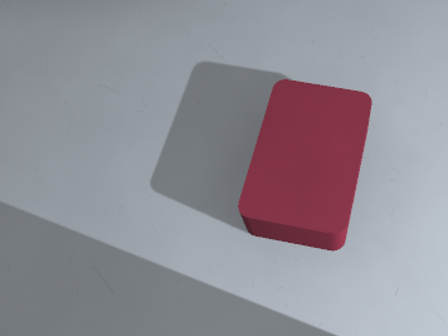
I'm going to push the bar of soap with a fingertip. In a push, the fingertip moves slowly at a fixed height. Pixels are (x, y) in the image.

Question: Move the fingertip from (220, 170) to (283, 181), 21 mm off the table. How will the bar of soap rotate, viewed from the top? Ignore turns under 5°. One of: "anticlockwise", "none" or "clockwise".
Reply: anticlockwise
